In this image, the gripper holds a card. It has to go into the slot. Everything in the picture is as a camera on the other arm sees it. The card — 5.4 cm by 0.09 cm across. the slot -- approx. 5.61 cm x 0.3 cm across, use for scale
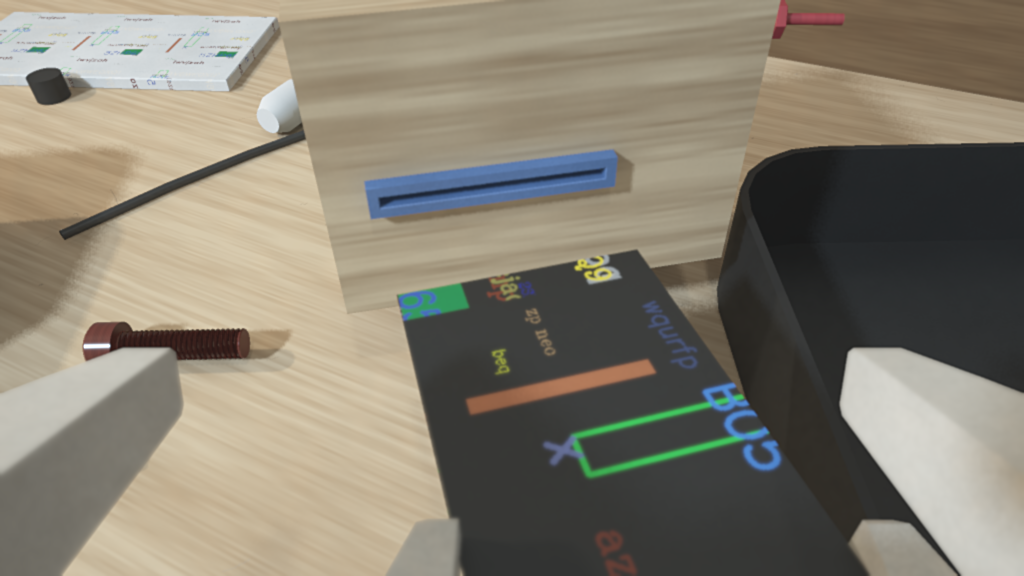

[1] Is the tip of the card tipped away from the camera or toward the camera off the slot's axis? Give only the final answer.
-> Away
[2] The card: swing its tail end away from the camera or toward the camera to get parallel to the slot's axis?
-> Away
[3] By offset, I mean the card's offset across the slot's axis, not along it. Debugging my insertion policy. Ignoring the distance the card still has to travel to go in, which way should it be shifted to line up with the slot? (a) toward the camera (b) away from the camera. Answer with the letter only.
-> a
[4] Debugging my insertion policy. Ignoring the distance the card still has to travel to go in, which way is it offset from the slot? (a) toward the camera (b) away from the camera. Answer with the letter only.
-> b
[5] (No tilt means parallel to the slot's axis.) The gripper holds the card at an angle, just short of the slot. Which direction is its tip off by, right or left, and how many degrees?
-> Left, 4.5 degrees
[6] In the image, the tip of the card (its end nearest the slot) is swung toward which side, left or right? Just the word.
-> left
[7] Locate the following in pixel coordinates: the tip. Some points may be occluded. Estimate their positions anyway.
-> (520,272)
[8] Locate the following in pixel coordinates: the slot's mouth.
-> (495,188)
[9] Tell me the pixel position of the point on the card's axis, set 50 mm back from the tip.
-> (602,445)
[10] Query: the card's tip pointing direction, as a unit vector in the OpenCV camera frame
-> [-0.26, -0.59, 0.77]
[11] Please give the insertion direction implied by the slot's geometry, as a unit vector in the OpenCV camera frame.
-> [-0.20, -0.66, 0.72]
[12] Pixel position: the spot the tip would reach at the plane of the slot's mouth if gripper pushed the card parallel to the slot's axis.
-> (494,194)
